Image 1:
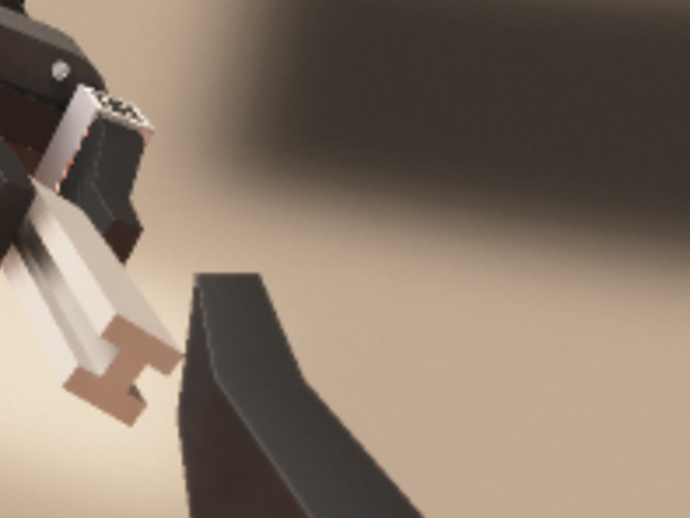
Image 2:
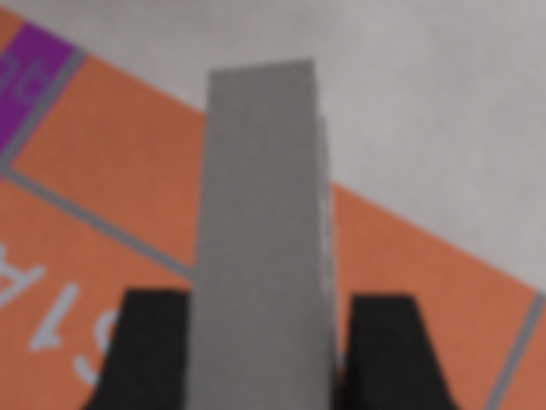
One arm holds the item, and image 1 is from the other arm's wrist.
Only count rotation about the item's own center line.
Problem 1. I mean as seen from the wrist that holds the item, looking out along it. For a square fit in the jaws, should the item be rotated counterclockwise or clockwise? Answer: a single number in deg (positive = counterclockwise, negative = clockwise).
-12
